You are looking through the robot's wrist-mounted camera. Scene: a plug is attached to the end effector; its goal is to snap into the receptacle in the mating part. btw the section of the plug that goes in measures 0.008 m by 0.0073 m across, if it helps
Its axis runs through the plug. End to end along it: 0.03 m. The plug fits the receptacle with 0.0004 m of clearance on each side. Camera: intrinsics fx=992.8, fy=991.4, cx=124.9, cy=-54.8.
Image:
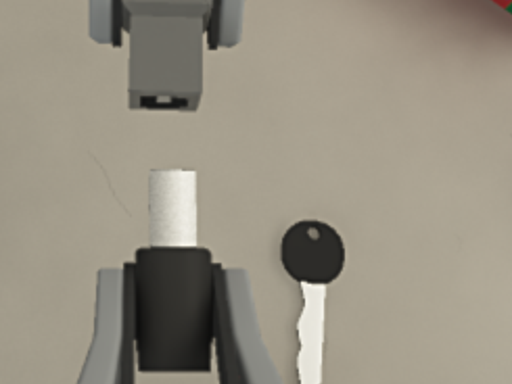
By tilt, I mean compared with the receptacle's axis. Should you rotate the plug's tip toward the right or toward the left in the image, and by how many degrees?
Toward the right, 2°
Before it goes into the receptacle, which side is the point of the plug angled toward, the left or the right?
It's angled toward the left.
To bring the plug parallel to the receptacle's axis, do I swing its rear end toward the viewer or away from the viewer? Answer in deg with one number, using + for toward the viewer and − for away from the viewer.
0
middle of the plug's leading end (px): [171, 172]
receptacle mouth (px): [163, 102]
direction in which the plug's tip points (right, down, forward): [0.01, -0.93, 0.38]
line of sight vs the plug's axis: 81°
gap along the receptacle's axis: 11.6 mm
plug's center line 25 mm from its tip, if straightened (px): [168, 338]
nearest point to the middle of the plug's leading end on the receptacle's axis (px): [162, 173]
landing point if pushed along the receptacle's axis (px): [172, 102]
